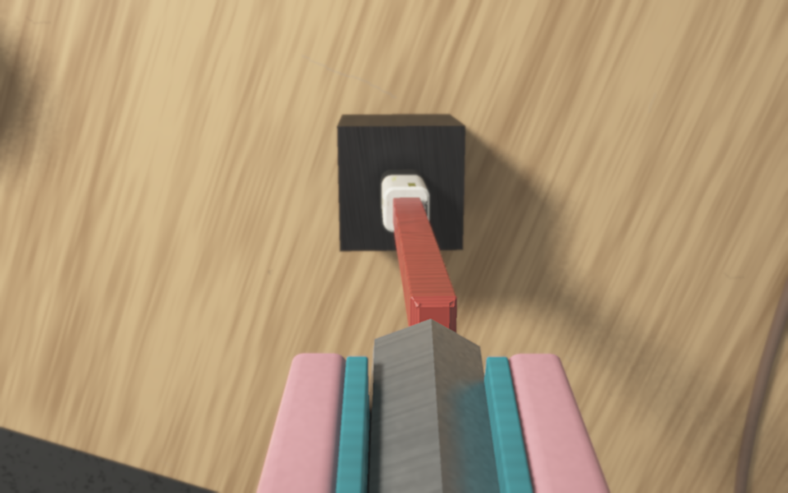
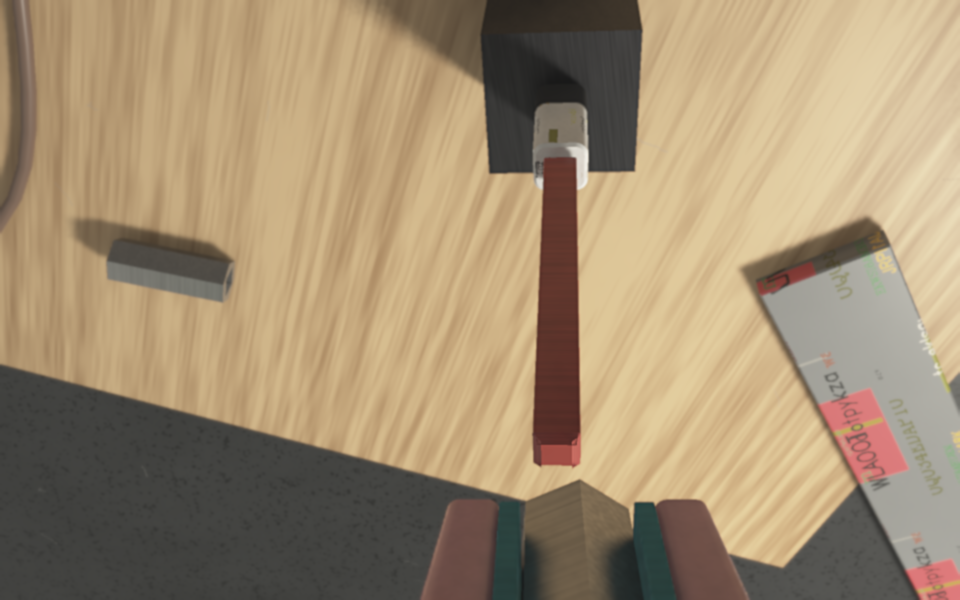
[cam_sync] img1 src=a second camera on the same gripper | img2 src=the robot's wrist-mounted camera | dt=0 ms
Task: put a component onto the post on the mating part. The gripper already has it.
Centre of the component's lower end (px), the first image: (423, 363)
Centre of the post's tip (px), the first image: (434, 321)
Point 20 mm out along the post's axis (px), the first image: (450, 385)
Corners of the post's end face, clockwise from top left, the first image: (414, 303), (454, 302), (453, 339), (414, 340)
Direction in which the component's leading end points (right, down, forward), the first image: [0.00, -0.55, 0.83]
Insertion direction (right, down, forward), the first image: [-0.03, -0.25, 0.97]
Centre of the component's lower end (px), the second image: (574, 529)
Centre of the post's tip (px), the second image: (556, 455)
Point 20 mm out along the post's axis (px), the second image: (554, 588)
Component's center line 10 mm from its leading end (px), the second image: (578, 580)
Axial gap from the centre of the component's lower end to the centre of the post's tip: 12 mm
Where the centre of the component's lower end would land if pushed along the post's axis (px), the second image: (574, 451)
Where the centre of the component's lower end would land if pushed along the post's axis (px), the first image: (417, 326)

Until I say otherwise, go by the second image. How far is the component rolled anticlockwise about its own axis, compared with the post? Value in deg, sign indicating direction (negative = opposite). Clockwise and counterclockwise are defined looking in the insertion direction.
+25.0

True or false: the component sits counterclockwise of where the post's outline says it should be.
True.

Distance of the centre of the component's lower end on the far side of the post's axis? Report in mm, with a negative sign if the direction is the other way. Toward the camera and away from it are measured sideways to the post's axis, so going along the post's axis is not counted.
-1

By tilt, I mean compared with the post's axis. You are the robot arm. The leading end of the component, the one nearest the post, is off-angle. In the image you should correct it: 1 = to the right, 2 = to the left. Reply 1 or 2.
1

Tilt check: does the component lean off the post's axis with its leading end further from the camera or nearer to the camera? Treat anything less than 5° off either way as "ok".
Further

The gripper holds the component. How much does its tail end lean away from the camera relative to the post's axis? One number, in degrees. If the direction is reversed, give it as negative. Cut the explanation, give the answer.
-19.3
